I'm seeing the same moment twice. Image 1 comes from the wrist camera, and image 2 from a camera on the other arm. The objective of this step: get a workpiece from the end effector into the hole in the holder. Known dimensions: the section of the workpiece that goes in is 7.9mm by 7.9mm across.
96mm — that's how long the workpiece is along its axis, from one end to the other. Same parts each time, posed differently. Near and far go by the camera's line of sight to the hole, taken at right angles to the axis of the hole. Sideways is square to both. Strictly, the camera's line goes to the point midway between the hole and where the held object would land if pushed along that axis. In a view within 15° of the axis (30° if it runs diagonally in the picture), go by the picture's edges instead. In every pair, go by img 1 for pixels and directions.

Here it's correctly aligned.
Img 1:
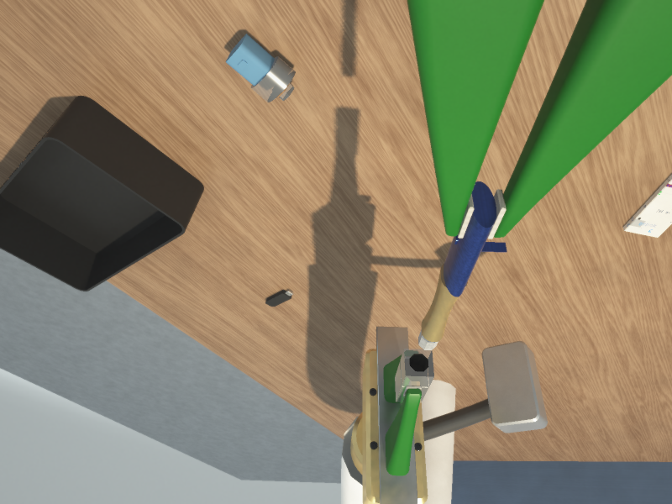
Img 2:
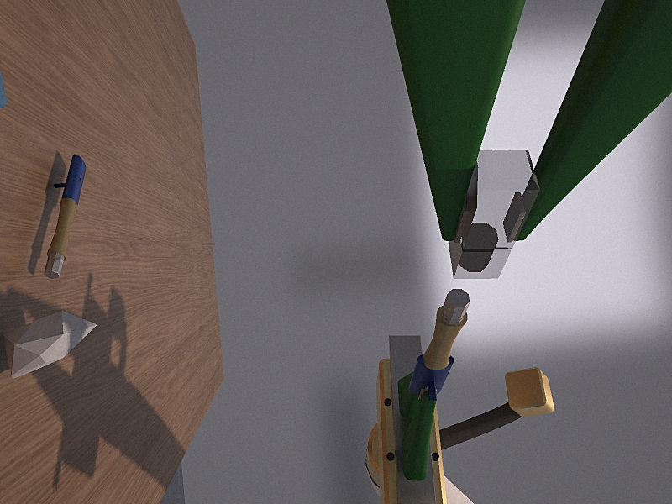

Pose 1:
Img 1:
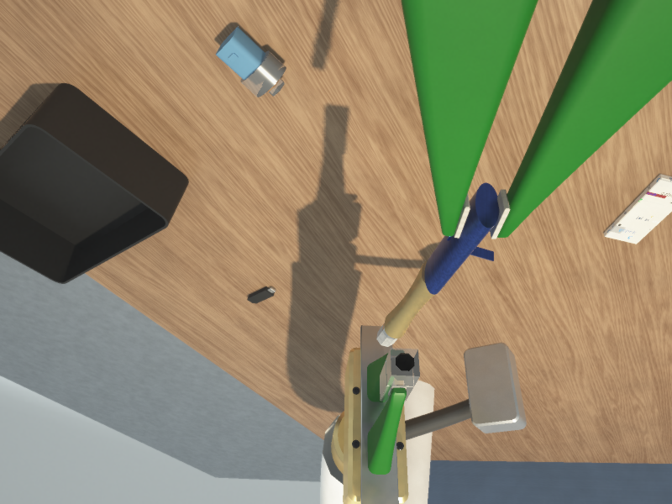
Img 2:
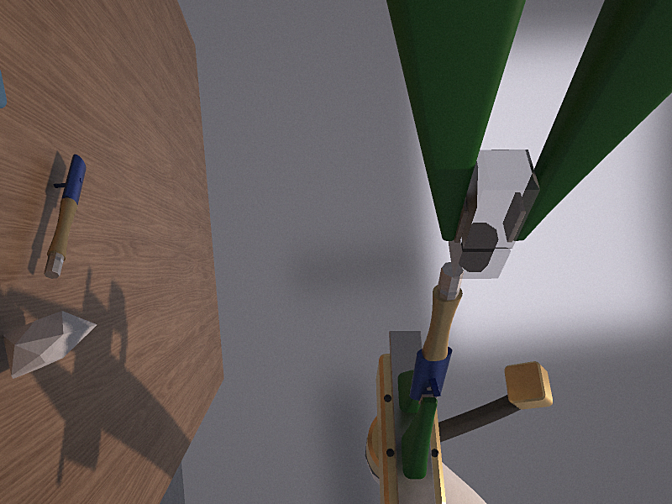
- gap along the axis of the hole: 26.0 mm

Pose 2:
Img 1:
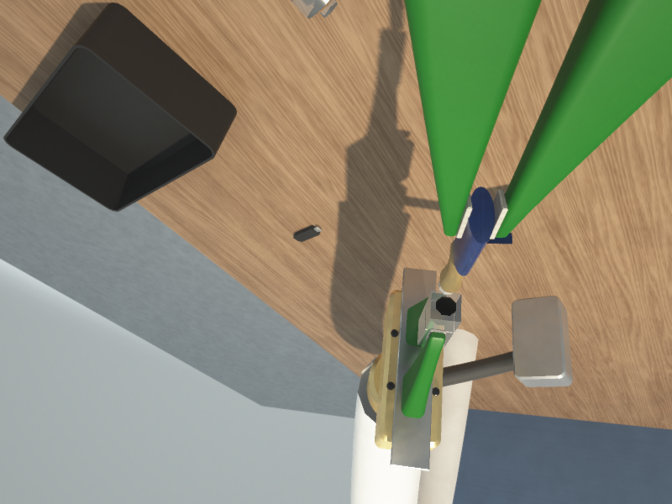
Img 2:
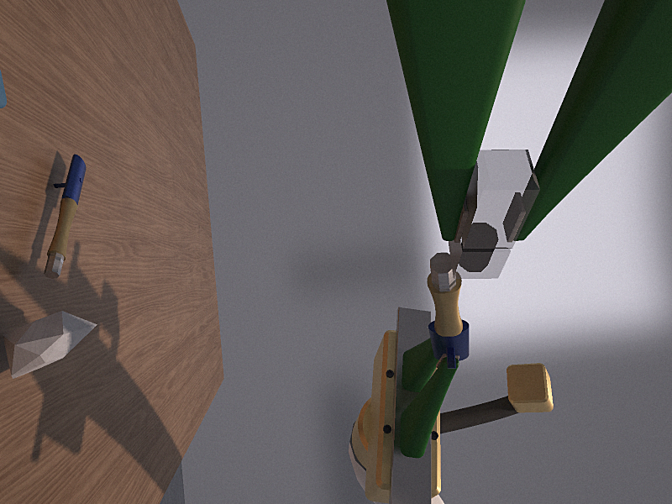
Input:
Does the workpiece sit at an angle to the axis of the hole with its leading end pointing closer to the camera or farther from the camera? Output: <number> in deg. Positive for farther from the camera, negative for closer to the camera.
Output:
+13
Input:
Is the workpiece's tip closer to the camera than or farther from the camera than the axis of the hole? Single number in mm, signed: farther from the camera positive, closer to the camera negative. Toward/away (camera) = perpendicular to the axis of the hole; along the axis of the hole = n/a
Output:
+8.7
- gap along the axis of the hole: 1.0 mm

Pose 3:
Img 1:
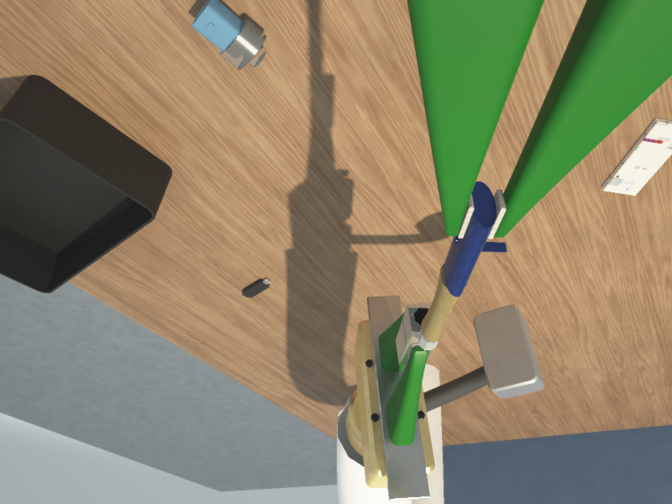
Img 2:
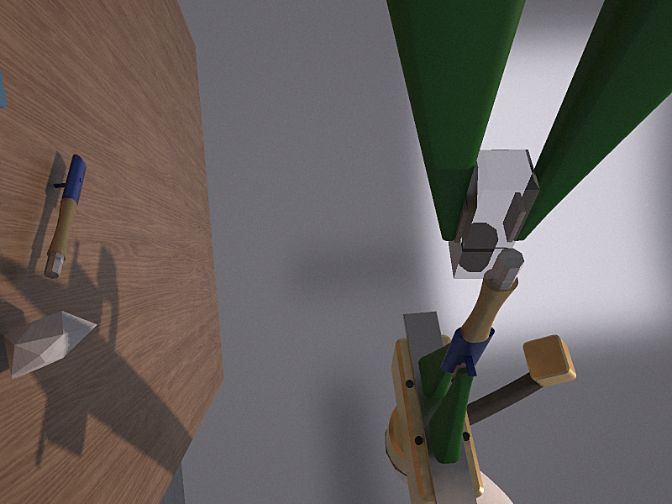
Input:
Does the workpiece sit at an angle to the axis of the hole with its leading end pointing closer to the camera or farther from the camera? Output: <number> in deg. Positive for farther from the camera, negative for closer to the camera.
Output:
+1
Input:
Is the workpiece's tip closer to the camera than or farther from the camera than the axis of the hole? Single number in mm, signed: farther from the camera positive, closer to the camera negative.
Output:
-11.4
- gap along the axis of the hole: 0.2 mm
